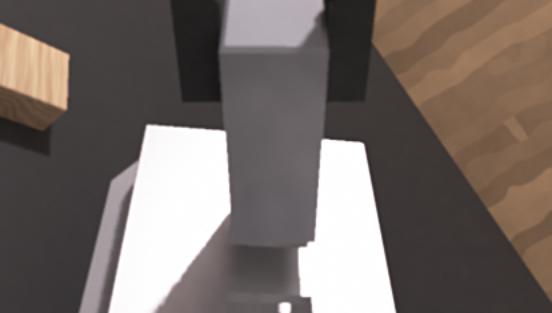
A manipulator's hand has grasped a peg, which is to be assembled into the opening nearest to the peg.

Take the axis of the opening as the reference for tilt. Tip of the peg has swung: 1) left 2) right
2

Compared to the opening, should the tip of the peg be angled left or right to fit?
Left.

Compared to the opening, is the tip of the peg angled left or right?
Right.

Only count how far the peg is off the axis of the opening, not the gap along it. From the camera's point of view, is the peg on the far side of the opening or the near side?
The near side

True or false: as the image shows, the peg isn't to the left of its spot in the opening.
True

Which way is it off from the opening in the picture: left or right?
Right
